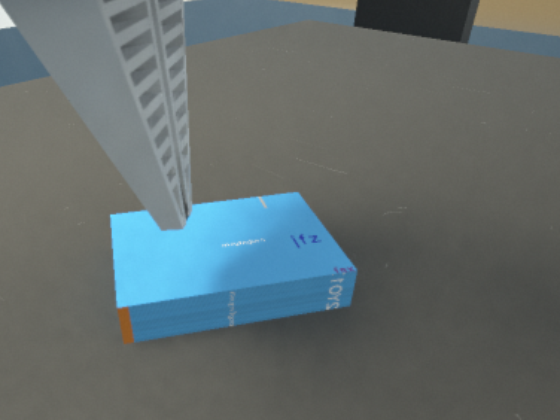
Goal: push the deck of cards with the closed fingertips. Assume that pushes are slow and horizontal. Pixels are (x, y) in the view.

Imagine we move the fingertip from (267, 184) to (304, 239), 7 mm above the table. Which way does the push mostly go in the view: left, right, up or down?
down

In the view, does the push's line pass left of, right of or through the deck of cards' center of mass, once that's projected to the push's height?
Right of it

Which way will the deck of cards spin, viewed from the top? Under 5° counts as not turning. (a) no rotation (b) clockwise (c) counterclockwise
b
